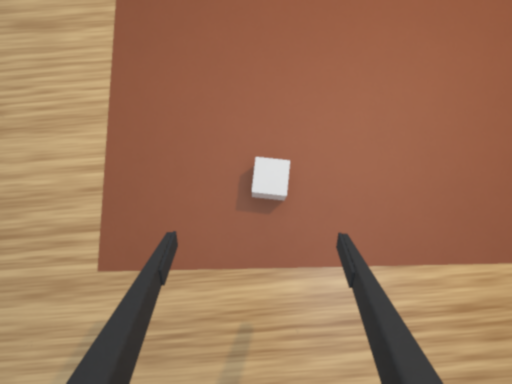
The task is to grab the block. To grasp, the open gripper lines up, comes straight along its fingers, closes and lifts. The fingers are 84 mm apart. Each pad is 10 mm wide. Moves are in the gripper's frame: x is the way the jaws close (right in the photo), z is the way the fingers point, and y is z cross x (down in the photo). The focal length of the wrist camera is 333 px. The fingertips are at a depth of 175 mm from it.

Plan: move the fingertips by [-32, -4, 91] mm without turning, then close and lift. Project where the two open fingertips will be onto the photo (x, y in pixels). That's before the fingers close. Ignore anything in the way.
[160, 160] and [271, 161]

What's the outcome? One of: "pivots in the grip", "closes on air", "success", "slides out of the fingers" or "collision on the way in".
collision on the way in
